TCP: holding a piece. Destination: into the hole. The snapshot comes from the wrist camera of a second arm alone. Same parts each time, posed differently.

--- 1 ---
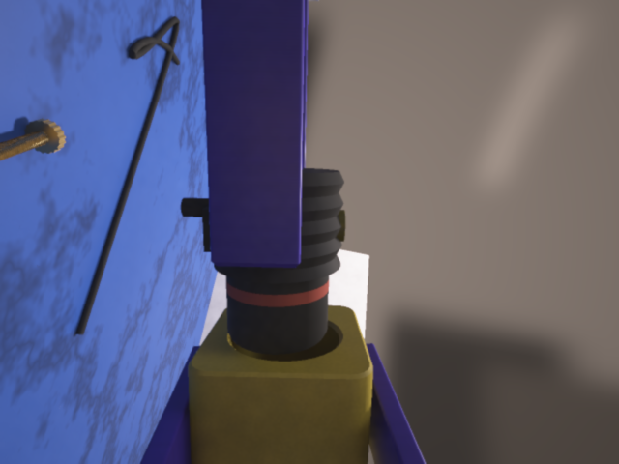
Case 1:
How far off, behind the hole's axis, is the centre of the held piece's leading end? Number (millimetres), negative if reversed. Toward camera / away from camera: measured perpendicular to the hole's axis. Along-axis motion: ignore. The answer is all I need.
0
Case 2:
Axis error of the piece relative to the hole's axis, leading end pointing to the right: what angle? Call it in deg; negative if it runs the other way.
0

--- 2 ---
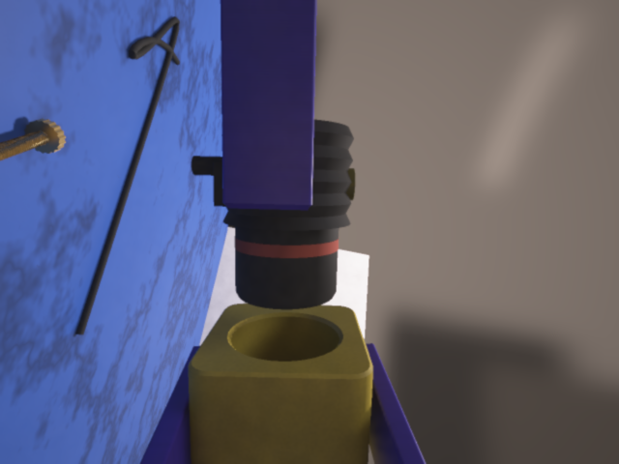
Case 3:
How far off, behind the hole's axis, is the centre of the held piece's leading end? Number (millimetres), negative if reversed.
0
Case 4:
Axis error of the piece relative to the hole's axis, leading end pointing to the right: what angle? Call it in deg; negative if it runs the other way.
0

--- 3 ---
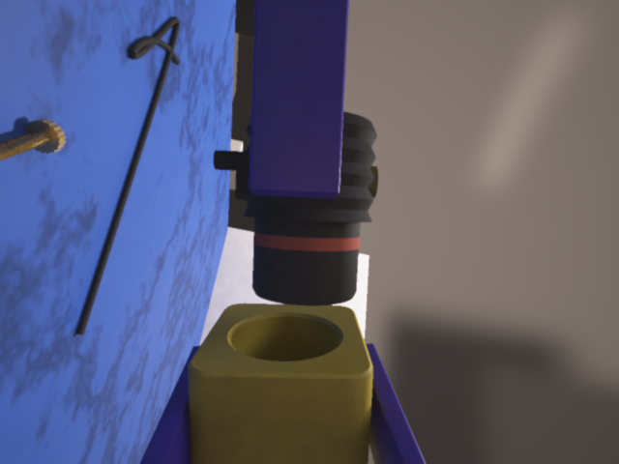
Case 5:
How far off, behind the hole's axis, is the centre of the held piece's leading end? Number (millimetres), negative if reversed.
-3
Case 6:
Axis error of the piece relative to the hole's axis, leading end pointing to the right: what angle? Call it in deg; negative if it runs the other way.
-1

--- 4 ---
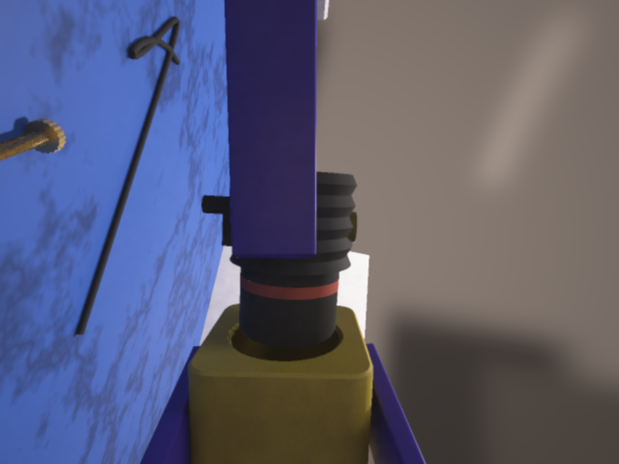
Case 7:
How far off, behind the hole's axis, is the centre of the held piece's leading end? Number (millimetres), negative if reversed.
3
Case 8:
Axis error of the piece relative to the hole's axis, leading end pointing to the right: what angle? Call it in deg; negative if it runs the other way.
-2

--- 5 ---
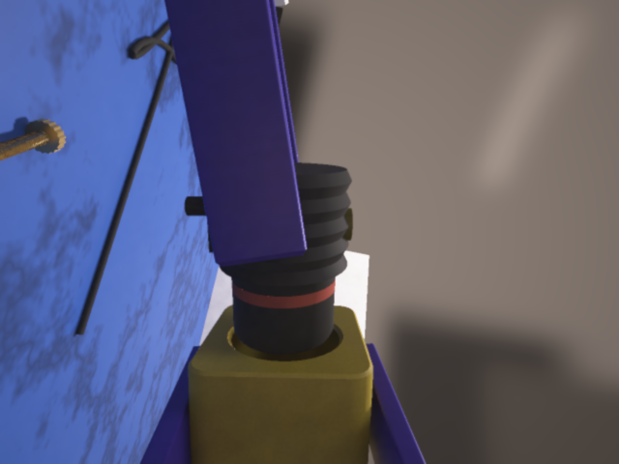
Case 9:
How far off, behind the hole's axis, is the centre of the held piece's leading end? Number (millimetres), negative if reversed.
0
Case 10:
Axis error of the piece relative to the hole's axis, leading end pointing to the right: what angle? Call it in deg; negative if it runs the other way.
1

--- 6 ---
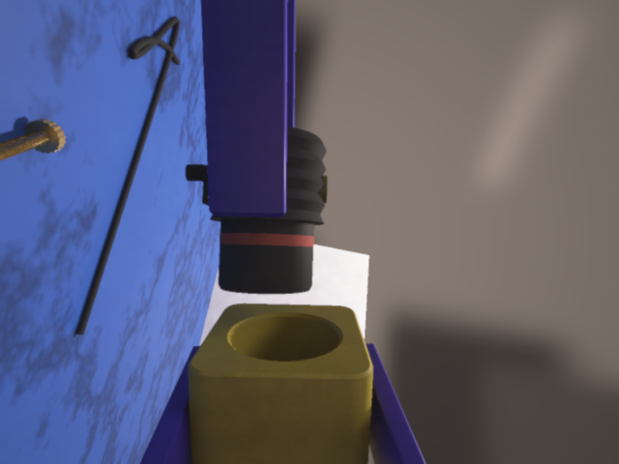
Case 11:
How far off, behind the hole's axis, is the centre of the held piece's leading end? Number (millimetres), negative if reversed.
8
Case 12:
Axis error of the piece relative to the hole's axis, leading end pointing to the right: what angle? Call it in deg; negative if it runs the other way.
-1

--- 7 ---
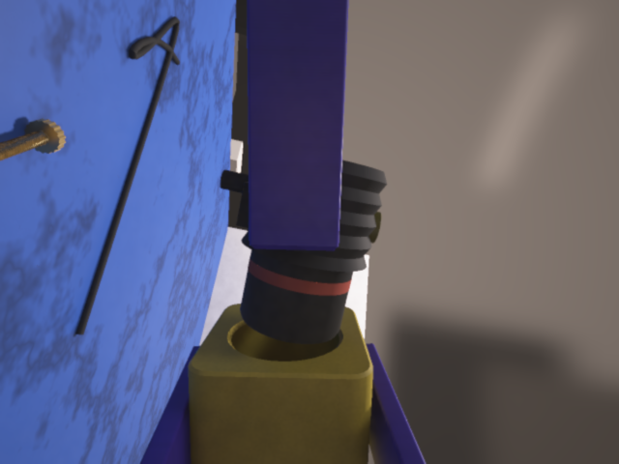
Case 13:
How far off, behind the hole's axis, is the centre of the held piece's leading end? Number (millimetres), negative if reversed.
-2
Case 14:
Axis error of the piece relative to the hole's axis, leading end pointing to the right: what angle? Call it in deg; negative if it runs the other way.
-11

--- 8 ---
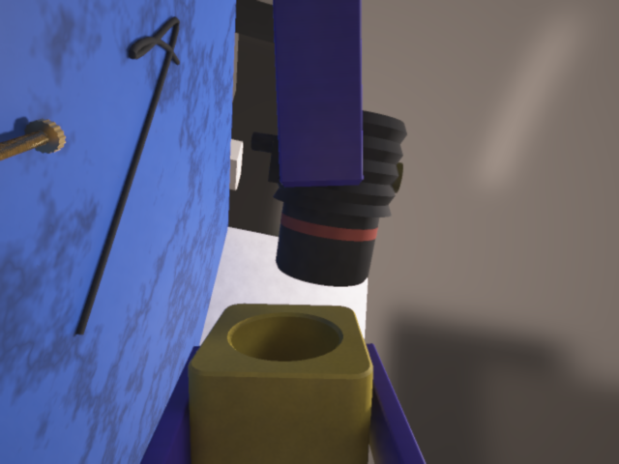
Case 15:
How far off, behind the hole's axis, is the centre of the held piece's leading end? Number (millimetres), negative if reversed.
7
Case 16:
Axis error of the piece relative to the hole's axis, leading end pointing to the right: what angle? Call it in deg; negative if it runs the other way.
-7
